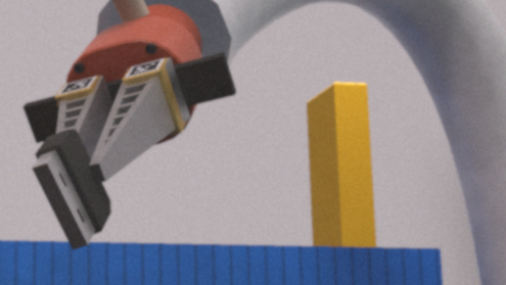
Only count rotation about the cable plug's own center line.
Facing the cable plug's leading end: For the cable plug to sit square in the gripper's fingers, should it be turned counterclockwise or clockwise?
clockwise
